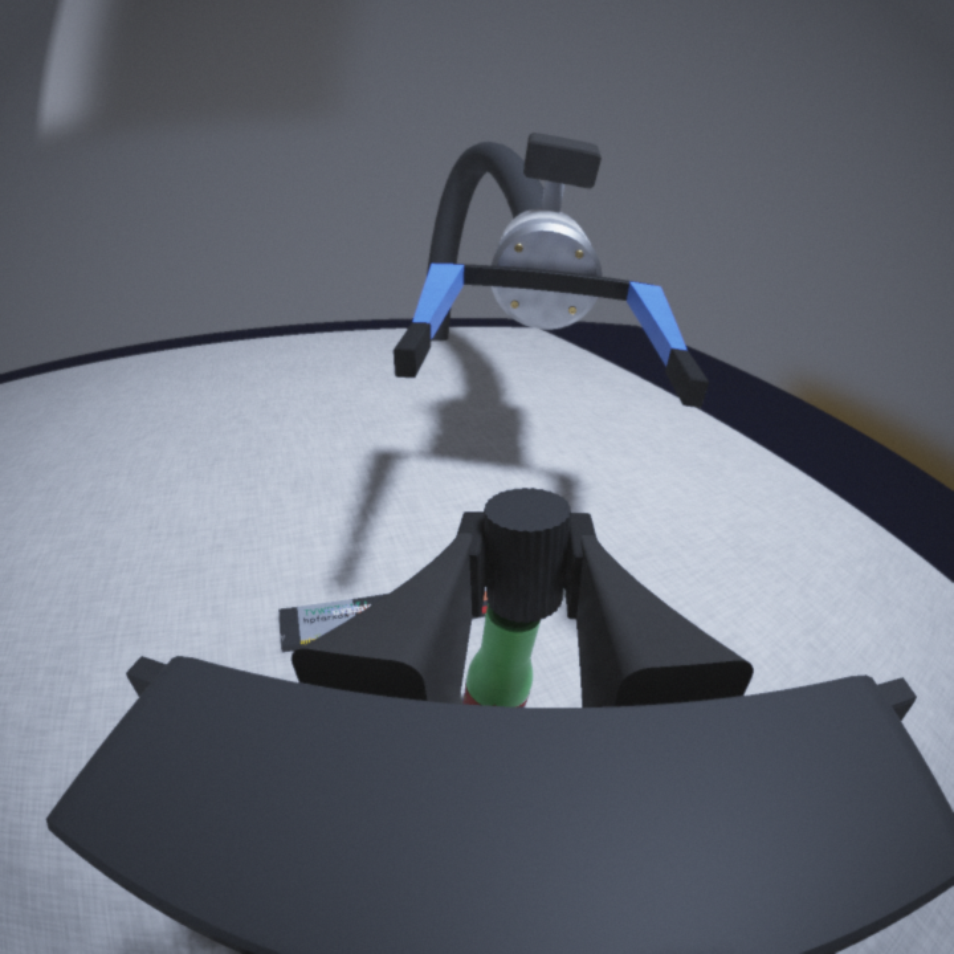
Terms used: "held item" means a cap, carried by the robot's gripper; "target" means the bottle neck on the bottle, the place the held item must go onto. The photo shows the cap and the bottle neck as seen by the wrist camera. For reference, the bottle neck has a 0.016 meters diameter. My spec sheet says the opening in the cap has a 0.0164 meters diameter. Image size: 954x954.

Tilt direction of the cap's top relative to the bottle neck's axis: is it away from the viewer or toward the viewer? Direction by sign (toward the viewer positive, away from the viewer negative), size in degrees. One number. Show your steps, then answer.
If it were straight, the cap would be seen about 46° from end-on
It's seen about 49° from end-on
Its top leans 49 - 46 = 3° away from the viewer, so its bottom points toward the viewer
=> -3
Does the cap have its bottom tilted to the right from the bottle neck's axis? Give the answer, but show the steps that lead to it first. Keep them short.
Bottom at [524, 595]
20 mm back along its center line: [526, 533]
If it were straight, that would be at [537, 537]
The difference has a component of 11.2 px to the left
At about 4.14 px/mm, that's 11.2 / 4.14 = 2.7 mm
Its top leans asin(2.7 / 20) = 8° that way, so its bottom points to the right
=> yes
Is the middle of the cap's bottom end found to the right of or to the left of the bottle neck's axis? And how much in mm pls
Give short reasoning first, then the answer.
Bottom at [524, 595], bottle neck at [514, 610]
Gap along the axis ≈ 9.1 mm
Pushed straight on, it lands at [519, 618]
Its miss has a component of 6.4 px to the right
Scale that way ≈ 3.55 px/mm
Offset = 6.4 / 3.55 = 1.8 mm
=> 1.8 mm right
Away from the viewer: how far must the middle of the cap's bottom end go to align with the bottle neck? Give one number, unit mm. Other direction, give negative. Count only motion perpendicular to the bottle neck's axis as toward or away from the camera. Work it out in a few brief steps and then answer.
Bottom at [524, 595], bottle neck at [514, 610]
Gap along the axis ≈ 9.1 mm
Pushed straight on, it lands at [519, 618]
Its miss has a component of 6.5 px toward the viewer
Scale that way ≈ 2.56 px/mm
Offset = 6.5 / 2.56 = 2.5 mm
=> 2.5
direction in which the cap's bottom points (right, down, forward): [0.03, 0.90, 0.43]
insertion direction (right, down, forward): [-0.09, 0.86, 0.49]
